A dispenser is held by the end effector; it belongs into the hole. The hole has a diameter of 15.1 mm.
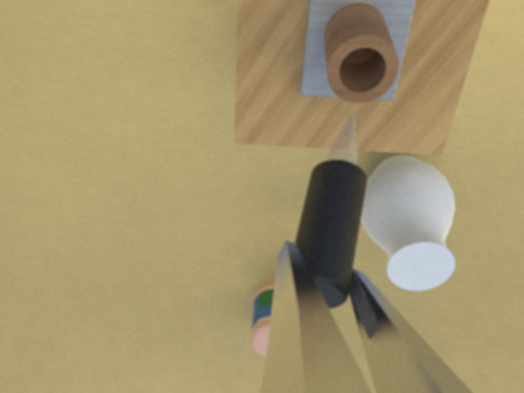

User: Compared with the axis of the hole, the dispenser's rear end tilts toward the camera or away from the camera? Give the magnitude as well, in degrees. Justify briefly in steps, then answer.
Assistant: Tip at (350, 118)
50 mm back along its center line: (326, 240)
If it were straight, that would be at (363, 205)
The difference has a component of 34.2 px away from the camera
At about 2.91 px/mm, that's 34.2 / 2.91 = 11.8 mm
Its rear end leans asin(11.8 / 50) = 14° that way, so its tip points toward the camera
So: Away, 14°
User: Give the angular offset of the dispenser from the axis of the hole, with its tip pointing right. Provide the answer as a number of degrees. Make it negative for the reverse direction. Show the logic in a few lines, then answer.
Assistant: Tip at (350, 118)
50 mm back along its center line: (326, 240)
If it were straight, that would be at (363, 205)
The difference has a component of 44.9 px left
At about 3.75 px/mm, that's 44.9 / 3.75 = 12.0 mm
Its rear end leans asin(12.0 / 50) = 14° that way, so its tip points right
So: 14
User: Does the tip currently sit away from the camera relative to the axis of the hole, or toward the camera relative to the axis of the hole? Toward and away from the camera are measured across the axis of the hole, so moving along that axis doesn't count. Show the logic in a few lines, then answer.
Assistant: Tip at (350, 118), hole at (362, 70)
Gap along the axis ≈ 10.5 mm
Pushed straight in, it lands at (348, 104)
Its miss has a component of 29.7 px away from the camera
Scale that way ≈ 2.78 px/mm
Offset = 29.7 / 2.78 = 10.7 mm
So: Away
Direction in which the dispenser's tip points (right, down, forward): [0.26, -0.83, 0.50]
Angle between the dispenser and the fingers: 35°
